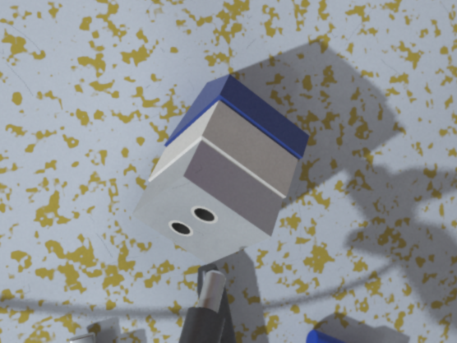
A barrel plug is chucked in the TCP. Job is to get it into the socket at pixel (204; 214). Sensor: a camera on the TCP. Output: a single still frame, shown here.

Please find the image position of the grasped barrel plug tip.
(216, 273)
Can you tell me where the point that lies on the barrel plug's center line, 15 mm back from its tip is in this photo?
(202, 329)
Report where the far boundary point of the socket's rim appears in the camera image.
(202, 219)
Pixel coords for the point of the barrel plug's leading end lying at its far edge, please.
(215, 275)
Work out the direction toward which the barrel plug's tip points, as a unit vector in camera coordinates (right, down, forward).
[0.25, -0.81, 0.53]
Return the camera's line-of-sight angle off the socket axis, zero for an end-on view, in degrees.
60°
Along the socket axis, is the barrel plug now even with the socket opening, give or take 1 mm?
no
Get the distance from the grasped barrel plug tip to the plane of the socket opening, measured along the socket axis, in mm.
11 mm
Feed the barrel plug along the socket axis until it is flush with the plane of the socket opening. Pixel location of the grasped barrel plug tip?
(230, 237)
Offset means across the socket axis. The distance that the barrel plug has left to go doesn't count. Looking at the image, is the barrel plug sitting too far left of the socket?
No
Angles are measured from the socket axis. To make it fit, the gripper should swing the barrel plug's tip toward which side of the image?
Right
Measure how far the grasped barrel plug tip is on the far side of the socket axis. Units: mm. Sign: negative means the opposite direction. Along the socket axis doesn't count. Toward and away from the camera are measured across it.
6
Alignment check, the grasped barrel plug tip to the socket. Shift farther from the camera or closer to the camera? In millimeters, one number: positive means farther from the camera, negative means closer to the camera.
-6
